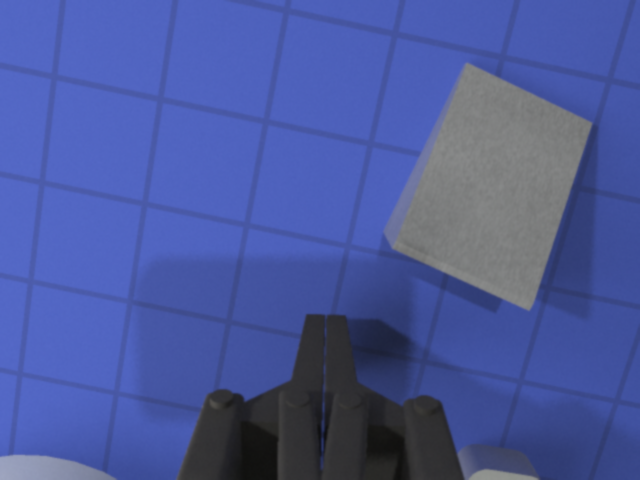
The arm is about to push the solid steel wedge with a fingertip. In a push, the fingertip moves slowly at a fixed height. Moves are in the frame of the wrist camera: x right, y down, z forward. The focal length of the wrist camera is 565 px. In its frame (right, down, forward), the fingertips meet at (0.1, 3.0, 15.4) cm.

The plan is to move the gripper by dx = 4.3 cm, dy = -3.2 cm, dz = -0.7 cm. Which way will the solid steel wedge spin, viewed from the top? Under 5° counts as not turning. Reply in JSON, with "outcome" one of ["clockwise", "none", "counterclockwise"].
{"outcome": "counterclockwise"}

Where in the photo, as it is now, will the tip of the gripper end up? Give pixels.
(492, 231)

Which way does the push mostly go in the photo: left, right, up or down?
right

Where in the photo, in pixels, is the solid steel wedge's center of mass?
(480, 203)
